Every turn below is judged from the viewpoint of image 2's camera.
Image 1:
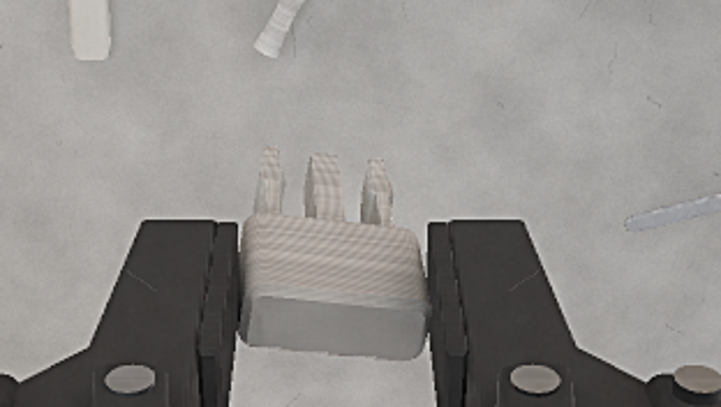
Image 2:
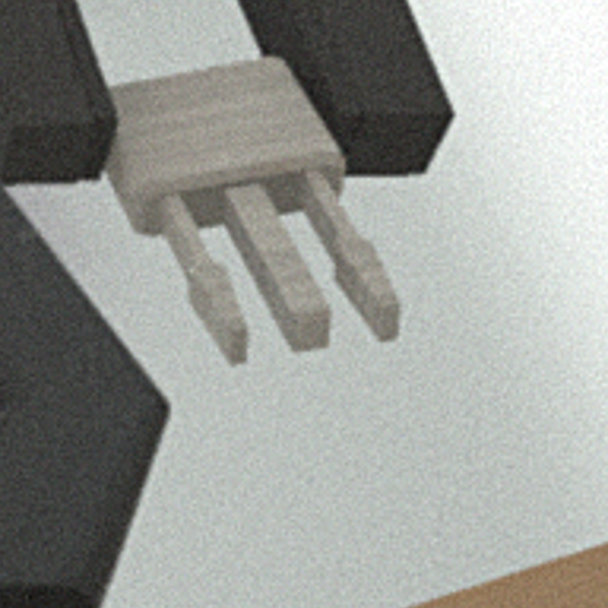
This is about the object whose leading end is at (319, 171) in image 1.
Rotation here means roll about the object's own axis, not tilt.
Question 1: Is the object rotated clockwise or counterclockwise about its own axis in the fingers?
counterclockwise
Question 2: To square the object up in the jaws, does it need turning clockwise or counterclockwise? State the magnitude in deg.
clockwise, 10°
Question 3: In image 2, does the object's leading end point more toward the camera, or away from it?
toward
